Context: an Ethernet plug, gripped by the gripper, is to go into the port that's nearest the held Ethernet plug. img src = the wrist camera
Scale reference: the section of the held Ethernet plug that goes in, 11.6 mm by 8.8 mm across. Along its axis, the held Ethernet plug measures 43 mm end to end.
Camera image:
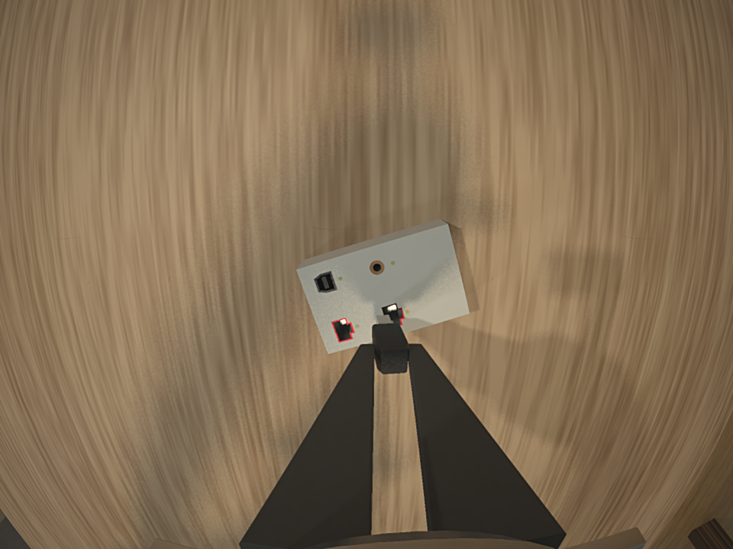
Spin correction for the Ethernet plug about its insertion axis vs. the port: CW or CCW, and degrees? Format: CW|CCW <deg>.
CCW 17
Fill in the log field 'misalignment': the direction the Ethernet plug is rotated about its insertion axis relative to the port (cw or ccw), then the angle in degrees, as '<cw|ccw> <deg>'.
cw 17
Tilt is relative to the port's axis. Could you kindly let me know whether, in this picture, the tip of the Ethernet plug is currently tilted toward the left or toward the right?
The tip is tilted toward the left.
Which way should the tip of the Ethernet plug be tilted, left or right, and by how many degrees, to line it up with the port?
Right, 5 degrees
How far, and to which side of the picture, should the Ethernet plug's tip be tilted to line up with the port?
5° to the right
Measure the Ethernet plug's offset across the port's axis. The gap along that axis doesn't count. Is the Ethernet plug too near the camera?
No
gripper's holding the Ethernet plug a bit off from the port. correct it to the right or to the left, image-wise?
to the right
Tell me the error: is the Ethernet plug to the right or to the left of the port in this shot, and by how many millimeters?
To the left, 5.9 millimeters
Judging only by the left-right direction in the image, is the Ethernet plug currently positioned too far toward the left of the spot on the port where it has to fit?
Yes
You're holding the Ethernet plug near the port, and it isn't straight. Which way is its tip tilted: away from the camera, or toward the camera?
away
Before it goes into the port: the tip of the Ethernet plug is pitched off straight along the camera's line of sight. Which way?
Away from the lens
